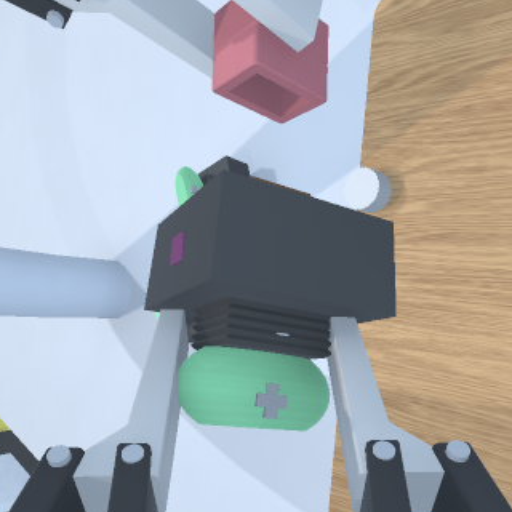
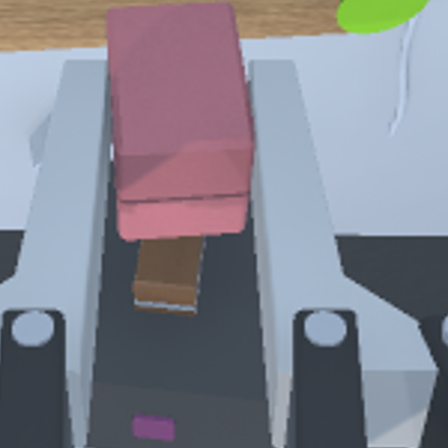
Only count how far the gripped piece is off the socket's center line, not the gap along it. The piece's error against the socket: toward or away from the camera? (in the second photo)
Away

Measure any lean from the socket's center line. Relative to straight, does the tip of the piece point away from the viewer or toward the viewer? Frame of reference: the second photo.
away

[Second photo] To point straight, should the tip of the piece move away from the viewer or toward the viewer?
toward

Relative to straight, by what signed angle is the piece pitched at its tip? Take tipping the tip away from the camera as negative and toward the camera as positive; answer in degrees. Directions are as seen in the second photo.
-4.0°
